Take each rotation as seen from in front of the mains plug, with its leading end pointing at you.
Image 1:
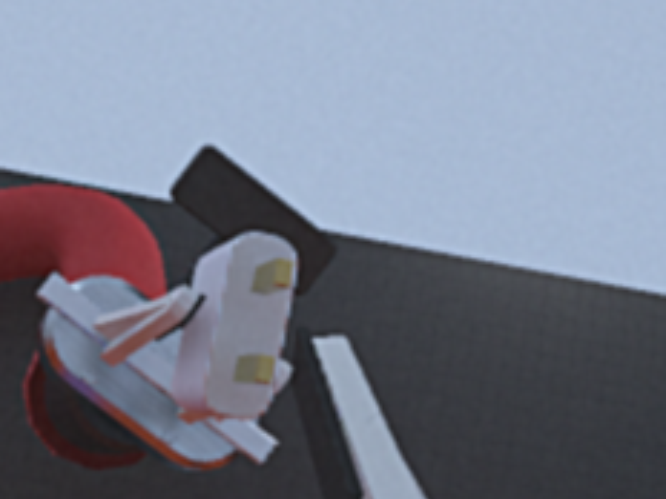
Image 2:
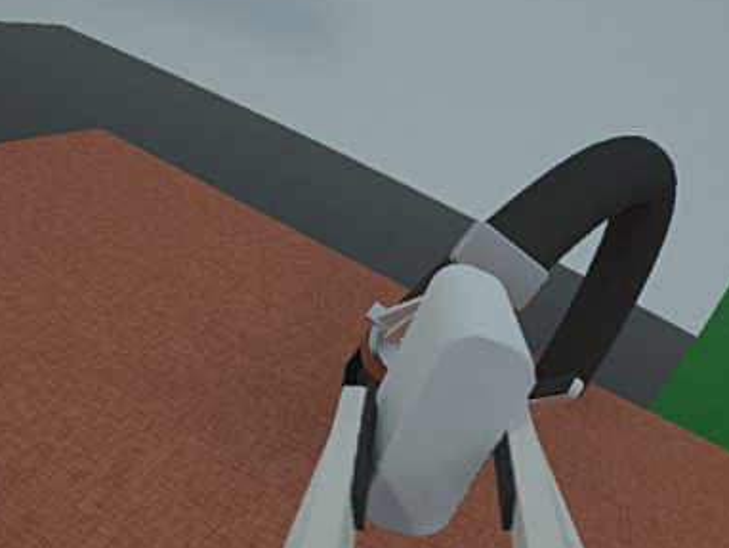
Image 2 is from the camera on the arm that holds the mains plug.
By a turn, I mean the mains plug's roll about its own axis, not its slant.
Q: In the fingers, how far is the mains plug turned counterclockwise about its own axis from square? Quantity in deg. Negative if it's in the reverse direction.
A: 25

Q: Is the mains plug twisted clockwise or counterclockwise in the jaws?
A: counterclockwise
